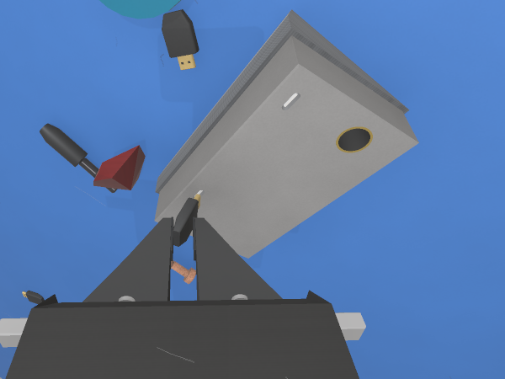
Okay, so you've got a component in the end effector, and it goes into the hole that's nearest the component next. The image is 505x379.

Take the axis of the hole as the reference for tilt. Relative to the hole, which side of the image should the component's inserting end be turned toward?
Left

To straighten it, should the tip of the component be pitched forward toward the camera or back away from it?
The tip should be pitched forward toward the camera.

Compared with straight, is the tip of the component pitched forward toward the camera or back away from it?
The tip is pitched back away from the camera.

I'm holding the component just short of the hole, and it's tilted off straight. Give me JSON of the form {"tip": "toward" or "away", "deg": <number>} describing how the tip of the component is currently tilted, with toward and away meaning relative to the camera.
{"tip": "away", "deg": 8}

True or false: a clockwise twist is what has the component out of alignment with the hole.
False

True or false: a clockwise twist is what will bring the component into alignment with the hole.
True

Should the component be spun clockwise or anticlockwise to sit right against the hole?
clockwise
